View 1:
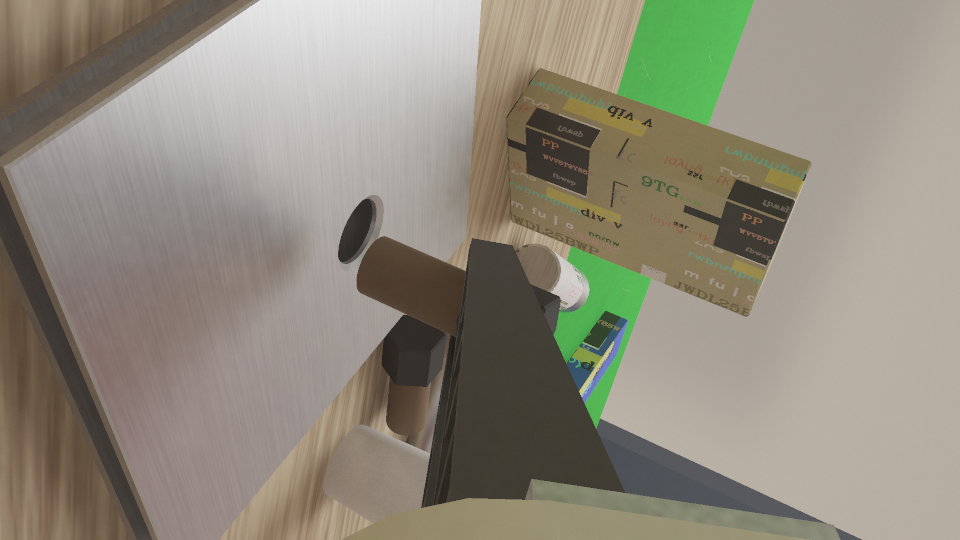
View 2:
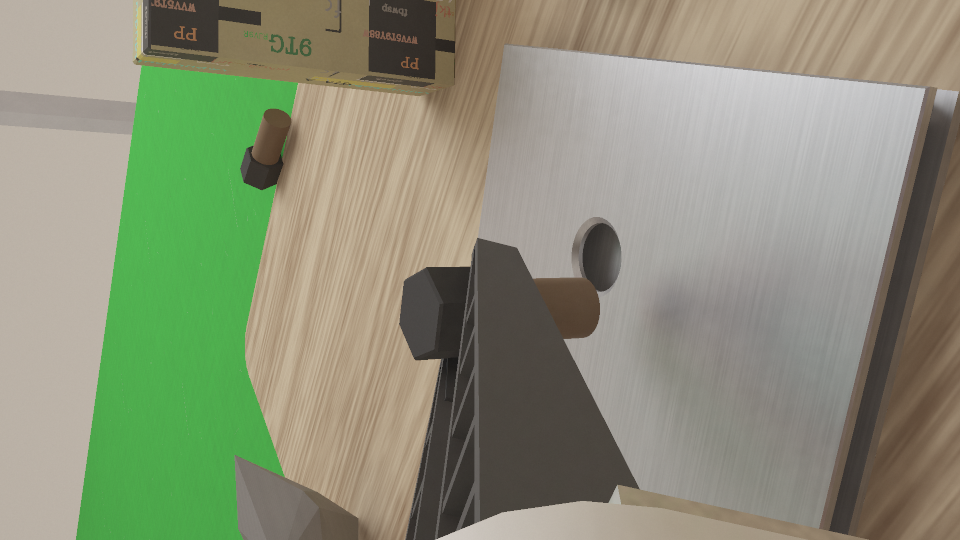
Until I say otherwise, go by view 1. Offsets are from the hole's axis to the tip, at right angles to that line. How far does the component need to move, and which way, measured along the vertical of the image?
5.0 mm toward the top
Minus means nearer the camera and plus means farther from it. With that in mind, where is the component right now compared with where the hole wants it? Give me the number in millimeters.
-13.7 mm
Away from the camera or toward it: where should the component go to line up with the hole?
Away from it
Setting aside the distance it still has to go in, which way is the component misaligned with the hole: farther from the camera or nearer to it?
Nearer
